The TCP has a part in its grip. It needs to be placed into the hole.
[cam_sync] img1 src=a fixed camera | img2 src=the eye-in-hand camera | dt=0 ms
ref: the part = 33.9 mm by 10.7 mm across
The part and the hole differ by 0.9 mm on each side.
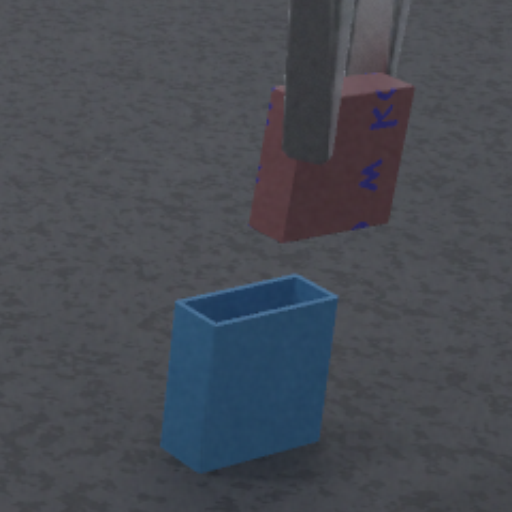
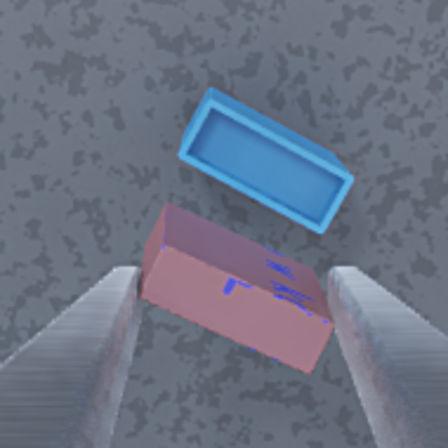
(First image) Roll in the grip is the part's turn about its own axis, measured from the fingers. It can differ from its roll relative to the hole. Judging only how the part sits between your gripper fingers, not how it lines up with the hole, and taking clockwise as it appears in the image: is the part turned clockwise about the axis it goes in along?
Yes
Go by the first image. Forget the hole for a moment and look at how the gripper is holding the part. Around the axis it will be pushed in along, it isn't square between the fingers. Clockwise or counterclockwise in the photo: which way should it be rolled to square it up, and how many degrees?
counterclockwise, 26 degrees
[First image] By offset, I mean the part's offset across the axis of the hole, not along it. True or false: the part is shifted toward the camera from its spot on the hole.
True
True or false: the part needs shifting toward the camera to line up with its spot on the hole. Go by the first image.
False
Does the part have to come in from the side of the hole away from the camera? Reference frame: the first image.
No
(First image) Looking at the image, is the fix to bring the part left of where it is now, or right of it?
The fix is to bring it left.
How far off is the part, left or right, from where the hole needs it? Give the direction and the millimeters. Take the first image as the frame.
12 mm right
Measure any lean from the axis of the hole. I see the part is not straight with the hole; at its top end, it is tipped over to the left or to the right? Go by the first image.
It is tipped to the right.
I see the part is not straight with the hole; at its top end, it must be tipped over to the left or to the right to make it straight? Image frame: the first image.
It must be tipped to the left.
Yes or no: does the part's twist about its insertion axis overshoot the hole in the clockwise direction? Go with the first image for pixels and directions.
No
